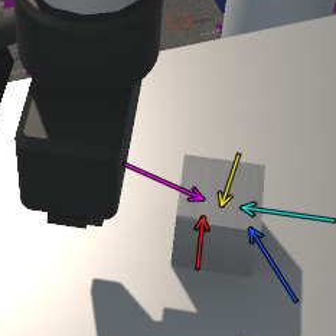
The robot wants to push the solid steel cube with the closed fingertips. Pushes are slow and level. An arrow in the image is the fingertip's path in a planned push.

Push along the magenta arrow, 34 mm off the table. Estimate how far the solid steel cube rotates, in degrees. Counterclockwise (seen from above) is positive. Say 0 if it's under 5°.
0
